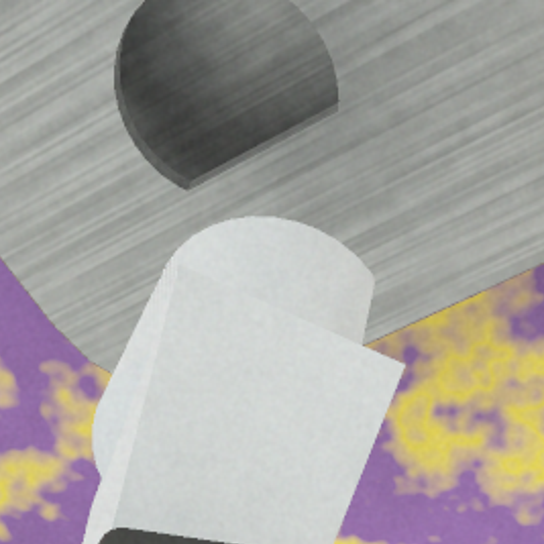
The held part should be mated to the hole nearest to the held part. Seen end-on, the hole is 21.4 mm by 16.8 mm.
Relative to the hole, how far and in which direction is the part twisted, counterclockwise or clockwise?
It's twisted 37.8° counterclockwise.
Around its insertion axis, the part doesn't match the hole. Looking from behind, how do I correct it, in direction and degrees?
Clockwise by 37.8°
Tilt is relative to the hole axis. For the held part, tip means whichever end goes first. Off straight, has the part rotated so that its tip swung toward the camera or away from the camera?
Toward the camera
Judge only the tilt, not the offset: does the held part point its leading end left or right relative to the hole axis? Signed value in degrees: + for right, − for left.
3.2
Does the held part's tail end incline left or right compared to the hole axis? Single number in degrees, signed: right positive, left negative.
-3.2
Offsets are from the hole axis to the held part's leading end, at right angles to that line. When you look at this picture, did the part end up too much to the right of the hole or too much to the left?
right
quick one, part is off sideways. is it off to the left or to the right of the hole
to the right
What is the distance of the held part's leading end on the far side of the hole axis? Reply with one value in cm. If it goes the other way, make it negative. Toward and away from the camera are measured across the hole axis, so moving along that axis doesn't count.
0.98
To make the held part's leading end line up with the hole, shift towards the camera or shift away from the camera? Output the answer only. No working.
Towards
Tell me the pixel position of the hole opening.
(226, 95)
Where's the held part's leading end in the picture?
(275, 324)
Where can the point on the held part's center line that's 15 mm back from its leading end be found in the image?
(244, 421)
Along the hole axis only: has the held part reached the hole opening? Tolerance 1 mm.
No
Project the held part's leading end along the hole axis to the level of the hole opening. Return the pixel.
(296, 220)
